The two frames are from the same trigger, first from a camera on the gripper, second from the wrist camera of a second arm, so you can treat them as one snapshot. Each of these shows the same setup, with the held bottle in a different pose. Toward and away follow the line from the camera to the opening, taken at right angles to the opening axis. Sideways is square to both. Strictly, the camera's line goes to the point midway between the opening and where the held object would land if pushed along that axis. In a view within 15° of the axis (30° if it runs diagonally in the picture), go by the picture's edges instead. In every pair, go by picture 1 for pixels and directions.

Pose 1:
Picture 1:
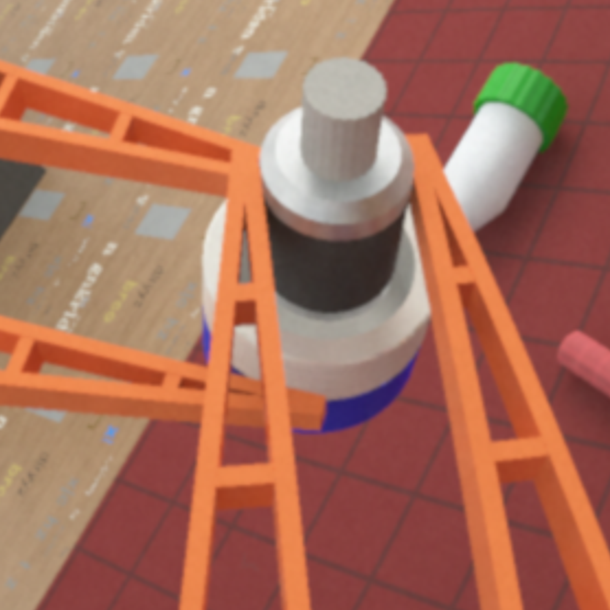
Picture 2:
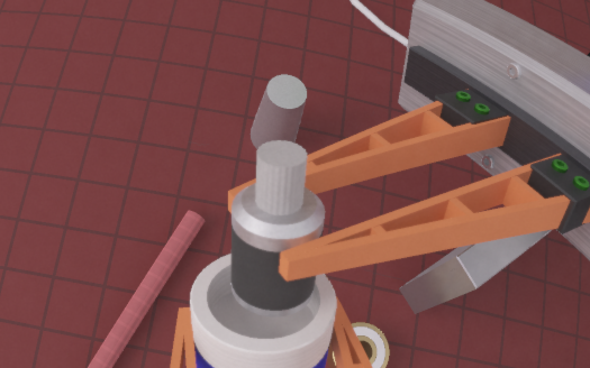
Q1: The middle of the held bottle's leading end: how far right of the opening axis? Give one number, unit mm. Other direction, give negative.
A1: 0.6
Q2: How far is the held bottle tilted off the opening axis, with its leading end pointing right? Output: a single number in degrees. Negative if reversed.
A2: 2
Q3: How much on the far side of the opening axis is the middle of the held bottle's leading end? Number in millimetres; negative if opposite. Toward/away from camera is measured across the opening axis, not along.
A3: -2.2
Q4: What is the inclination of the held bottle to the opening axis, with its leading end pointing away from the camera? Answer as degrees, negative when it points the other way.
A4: 0
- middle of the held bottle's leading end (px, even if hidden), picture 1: (325,269)
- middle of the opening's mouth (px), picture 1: (323,257)
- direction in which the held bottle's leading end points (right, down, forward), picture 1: [0.06, 0.57, 0.82]

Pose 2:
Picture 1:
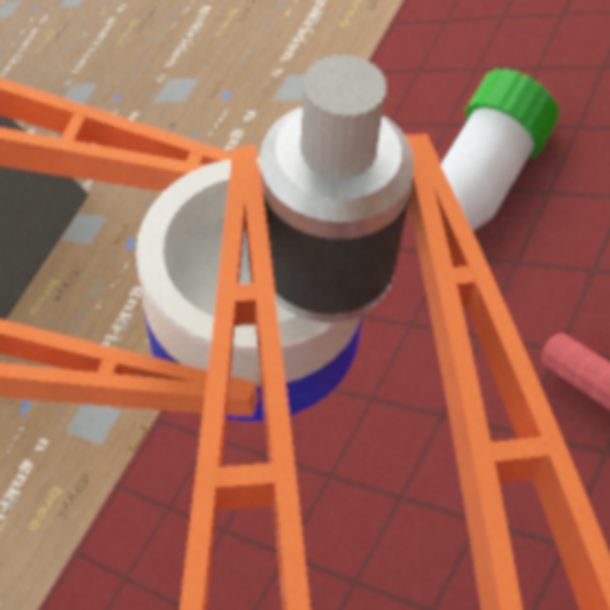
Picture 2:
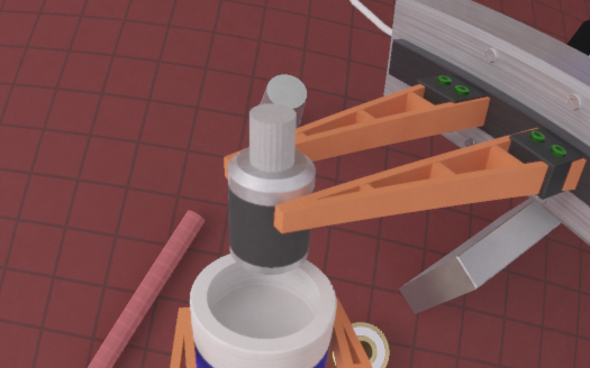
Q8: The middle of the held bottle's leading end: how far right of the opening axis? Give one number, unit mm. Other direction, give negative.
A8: 10.9
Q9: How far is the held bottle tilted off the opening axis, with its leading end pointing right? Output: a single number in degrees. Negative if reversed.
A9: -1
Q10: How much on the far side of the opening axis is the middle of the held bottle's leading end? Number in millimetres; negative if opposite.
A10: -5.9
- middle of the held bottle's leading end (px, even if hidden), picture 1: (325,271)
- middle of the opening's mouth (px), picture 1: (253,246)
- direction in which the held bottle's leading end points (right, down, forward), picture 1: [0.06, 0.59, 0.80]

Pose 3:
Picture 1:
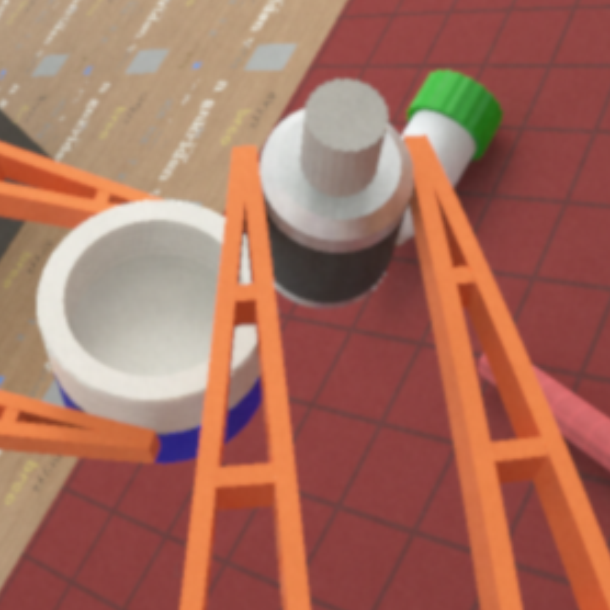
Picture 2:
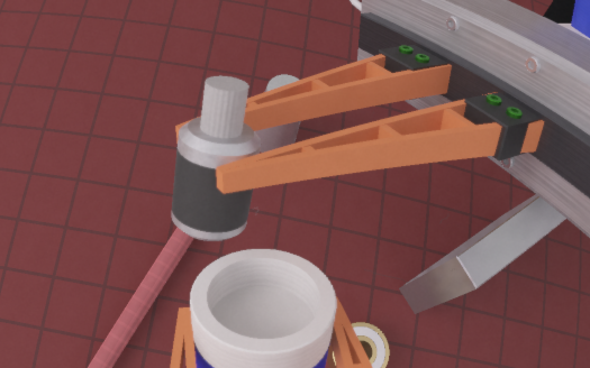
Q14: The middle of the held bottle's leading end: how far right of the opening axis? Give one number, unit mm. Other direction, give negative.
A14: 25.7
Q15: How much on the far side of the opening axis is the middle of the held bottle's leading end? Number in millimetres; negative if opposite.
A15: 4.4
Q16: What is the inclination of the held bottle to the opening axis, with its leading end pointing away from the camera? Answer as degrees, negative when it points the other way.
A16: 9
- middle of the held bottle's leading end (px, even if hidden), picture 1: (323,251)
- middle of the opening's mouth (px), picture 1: (153,294)
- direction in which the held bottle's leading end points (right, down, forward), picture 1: [0.06, 0.43, 0.90]

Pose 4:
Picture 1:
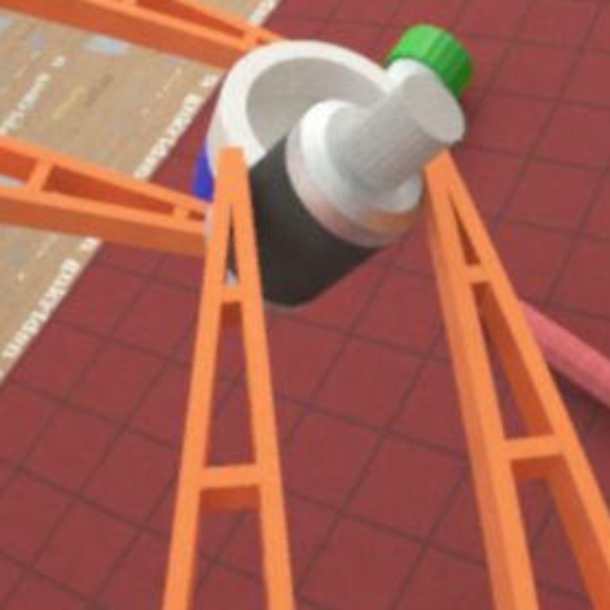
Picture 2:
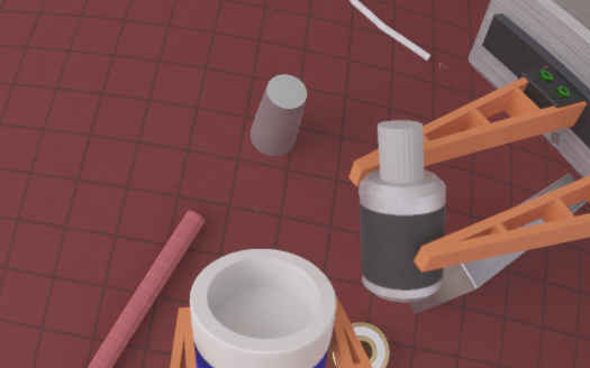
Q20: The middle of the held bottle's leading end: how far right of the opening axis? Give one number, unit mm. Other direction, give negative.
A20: -1.0
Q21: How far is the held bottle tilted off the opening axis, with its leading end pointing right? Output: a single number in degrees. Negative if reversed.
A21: -18
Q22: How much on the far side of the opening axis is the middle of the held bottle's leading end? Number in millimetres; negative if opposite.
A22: -34.2
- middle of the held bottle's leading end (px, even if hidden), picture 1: (256,256)
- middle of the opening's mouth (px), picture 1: (326,119)
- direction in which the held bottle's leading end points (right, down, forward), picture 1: [-0.49, 0.48, 0.73]
